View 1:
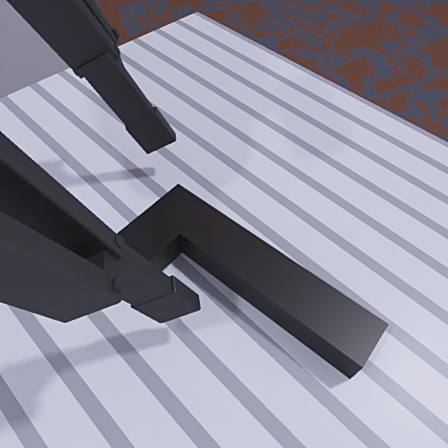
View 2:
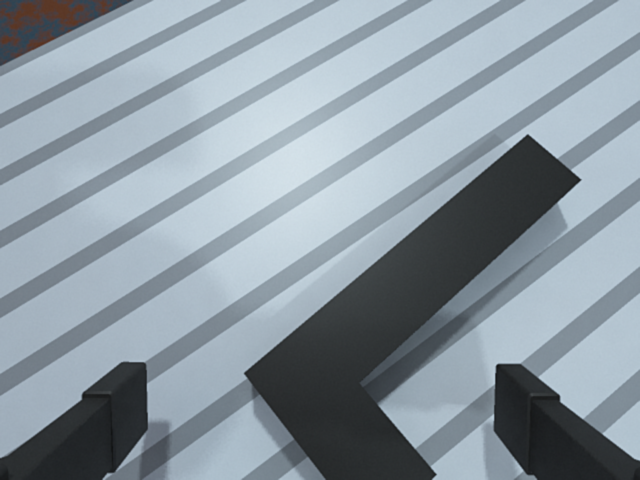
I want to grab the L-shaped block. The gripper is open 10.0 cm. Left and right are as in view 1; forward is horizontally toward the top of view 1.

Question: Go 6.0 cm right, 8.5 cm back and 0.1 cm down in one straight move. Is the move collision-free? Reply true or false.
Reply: false
